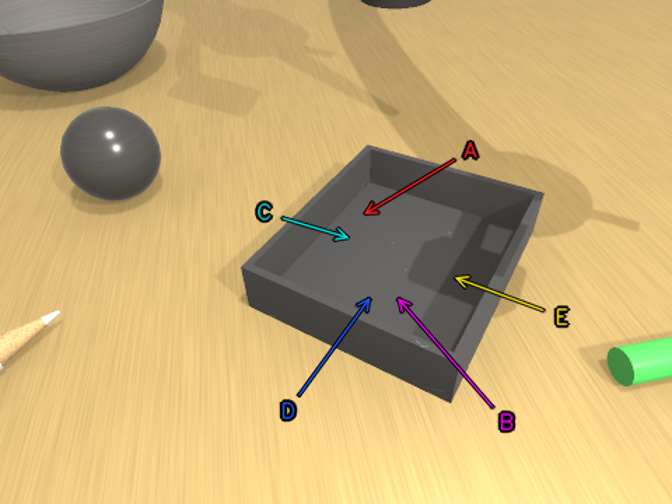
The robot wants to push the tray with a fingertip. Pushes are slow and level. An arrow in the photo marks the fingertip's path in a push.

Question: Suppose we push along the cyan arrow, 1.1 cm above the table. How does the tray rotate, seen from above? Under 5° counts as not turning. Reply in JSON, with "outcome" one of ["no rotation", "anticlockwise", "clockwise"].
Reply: {"outcome": "no rotation"}
